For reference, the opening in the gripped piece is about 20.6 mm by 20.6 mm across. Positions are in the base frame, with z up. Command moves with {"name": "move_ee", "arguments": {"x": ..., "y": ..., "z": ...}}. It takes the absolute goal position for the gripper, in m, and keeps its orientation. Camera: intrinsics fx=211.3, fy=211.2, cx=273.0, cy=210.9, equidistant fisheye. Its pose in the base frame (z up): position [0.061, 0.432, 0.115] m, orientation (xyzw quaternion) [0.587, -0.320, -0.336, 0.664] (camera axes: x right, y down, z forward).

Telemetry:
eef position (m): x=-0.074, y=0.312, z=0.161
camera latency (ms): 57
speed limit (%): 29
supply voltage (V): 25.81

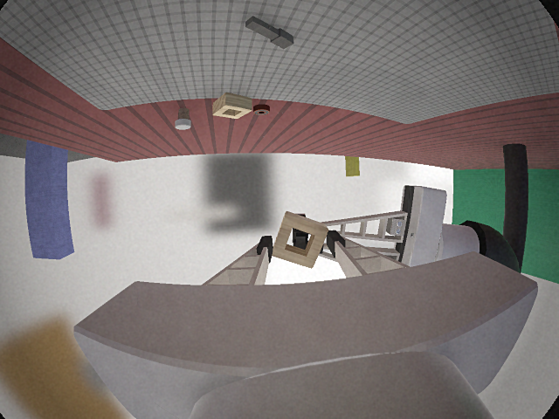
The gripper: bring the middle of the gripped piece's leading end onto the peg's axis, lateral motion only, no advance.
{"name": "move_ee", "arguments": {"x": -0.073, "y": 0.311, "z": 0.167}}

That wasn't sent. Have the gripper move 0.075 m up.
{"name": "move_ee", "arguments": {"x": -0.074, "y": 0.312, "z": 0.236}}
